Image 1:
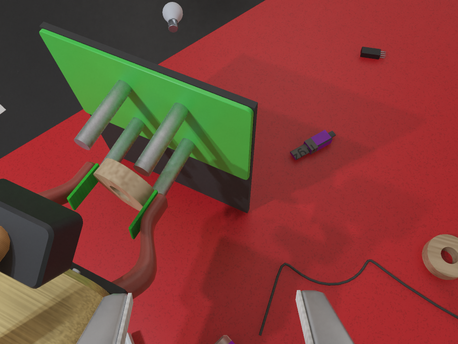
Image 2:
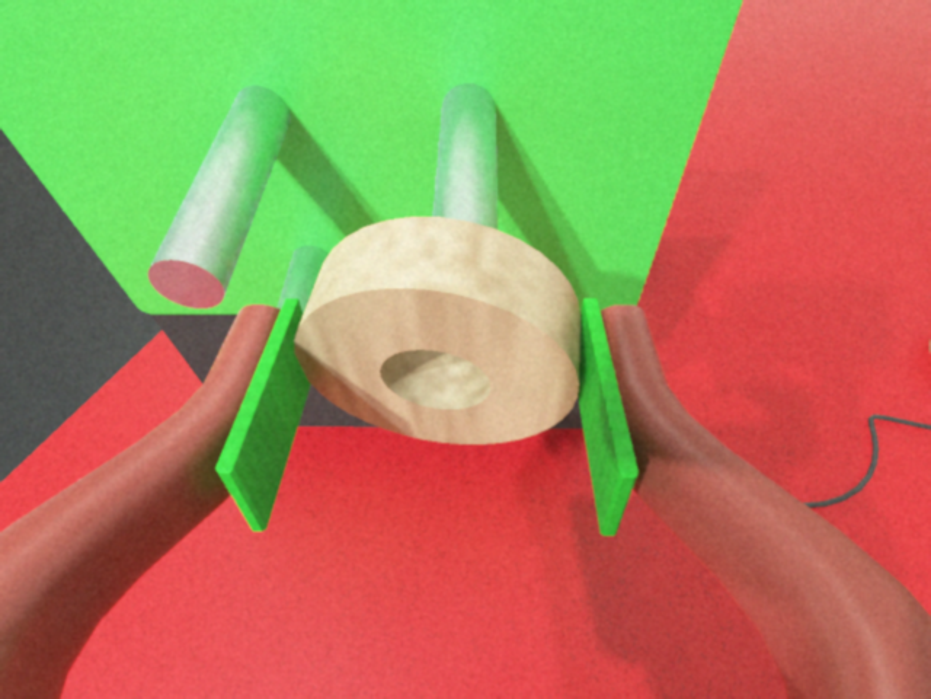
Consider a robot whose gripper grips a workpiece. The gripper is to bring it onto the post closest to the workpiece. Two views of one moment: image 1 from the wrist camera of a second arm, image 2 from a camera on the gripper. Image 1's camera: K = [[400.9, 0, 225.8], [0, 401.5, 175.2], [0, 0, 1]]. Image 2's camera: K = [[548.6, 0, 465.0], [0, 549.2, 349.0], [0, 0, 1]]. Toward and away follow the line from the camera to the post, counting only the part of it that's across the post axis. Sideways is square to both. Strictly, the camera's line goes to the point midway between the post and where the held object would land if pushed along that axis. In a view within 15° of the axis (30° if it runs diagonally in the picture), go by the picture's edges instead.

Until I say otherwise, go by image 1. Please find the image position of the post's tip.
(141, 171)

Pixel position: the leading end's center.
(132, 178)

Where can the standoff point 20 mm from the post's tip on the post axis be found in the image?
(126, 194)

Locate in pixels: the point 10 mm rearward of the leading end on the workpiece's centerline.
(123, 189)

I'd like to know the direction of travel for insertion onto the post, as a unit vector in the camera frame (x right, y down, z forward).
[0.44, -0.81, 0.38]

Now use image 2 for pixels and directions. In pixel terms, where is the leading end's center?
(448, 315)

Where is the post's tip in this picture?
(463, 285)

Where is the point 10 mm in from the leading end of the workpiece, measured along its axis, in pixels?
(438, 362)

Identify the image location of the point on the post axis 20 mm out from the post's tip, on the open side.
(460, 374)

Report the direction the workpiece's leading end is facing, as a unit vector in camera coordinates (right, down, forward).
[0.14, -0.82, 0.56]

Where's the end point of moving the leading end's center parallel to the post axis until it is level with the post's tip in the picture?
(449, 281)

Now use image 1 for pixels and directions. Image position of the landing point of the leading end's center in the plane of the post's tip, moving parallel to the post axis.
(138, 169)

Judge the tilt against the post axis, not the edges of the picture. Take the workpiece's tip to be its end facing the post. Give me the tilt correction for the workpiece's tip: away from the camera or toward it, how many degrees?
Away from the camera, 4.6°

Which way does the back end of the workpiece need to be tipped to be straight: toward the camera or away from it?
The back end needs to be tipped toward the camera.

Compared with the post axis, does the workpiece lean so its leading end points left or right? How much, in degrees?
Right, 5.3 deg

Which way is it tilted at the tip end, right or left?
right

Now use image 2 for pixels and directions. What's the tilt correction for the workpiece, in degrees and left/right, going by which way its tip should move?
6.6° left

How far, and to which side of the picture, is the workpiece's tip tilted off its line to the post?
6.6° to the right
